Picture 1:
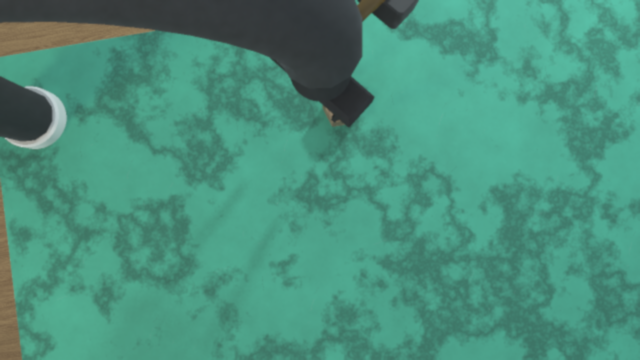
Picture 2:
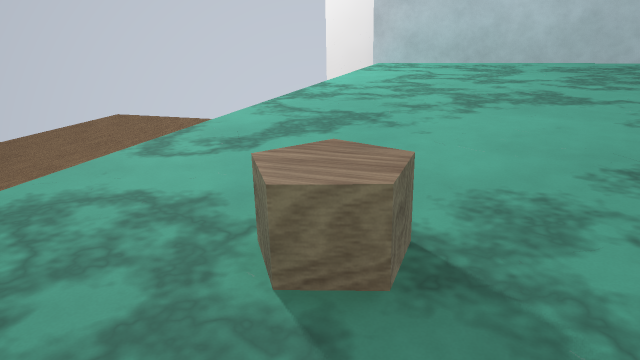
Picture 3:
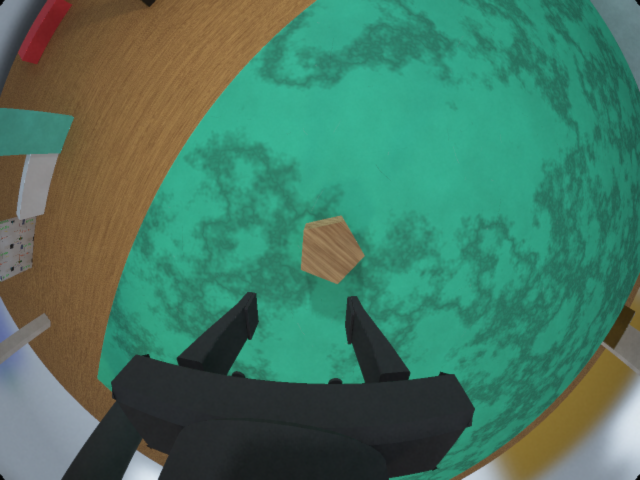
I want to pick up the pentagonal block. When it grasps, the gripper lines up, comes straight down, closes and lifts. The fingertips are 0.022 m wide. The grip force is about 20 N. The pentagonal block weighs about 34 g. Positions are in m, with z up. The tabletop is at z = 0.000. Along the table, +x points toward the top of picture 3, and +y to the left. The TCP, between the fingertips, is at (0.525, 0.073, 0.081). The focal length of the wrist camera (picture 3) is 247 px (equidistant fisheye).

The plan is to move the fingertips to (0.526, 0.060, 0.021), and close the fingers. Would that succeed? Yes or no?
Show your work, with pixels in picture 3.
Open fingertips: (288, 272) and (354, 274)
Their height above the table: 0.021 m
Way in: clear.
The fingers overlap it by 0.010 m from their tips.
Width at the pads: 0.041 m
Once gripped, the pads press on it about 20° from head-on.
Weight: about 34 g
Center of mass: (329, 247), 0.018 m horizontally from the middle of where it's gripped
The pads can hold that.
Answer: Yes

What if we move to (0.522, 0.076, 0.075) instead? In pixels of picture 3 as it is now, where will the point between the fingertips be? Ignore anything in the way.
(296, 308)

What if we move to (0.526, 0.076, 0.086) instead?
(296, 311)

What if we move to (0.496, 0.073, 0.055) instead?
(304, 324)
